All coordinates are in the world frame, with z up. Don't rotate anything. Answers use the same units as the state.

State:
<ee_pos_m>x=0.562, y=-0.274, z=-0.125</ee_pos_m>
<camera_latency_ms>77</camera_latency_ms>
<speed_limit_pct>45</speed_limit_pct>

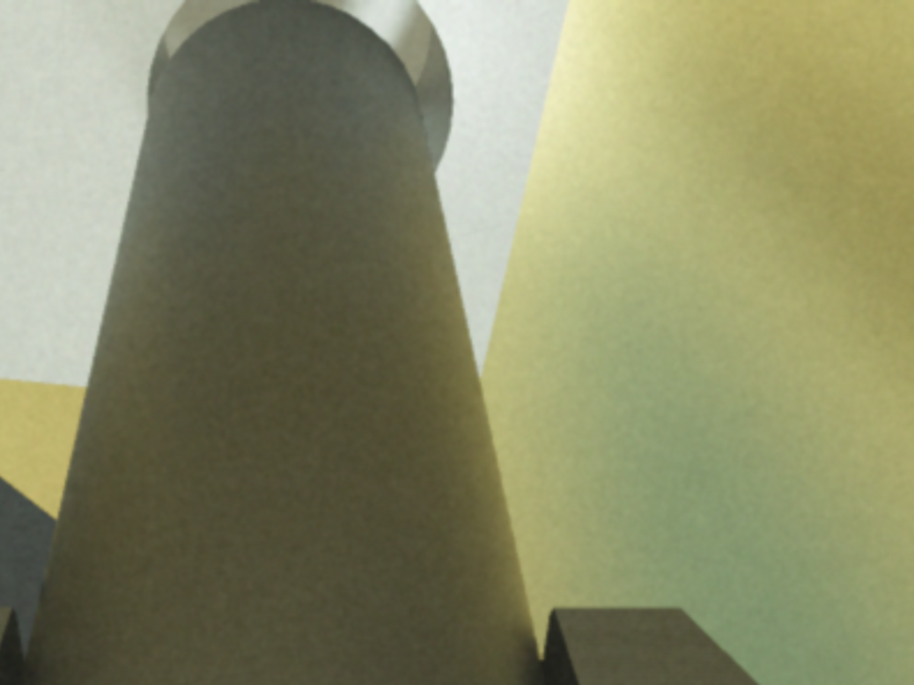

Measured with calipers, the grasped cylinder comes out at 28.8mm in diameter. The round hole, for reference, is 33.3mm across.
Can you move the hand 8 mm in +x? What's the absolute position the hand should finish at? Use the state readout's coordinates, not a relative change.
x=0.570, y=-0.274, z=-0.125
